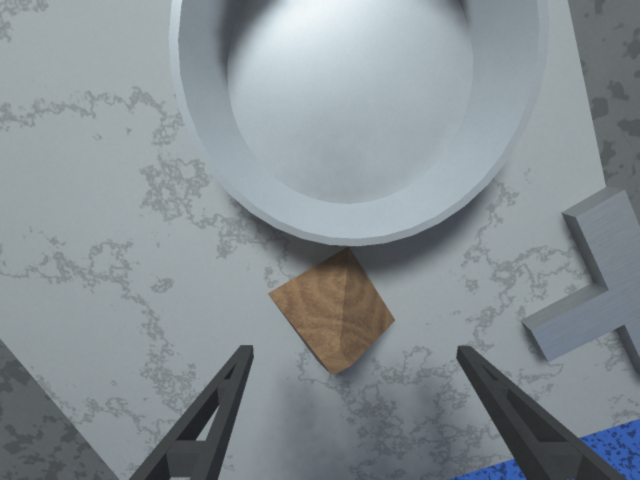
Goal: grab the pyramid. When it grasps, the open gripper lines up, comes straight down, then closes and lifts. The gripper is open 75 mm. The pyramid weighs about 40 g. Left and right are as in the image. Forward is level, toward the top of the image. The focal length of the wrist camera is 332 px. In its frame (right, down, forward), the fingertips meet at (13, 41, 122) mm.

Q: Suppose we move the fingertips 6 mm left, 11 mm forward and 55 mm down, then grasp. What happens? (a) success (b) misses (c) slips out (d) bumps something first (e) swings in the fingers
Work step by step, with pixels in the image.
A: Open fingertips: (260, 268) and (405, 269)
Their height above the table: 20 mm
Way in: clear.
Between the pads: nothing. They close 4 mm to the side of it.
Answer: b
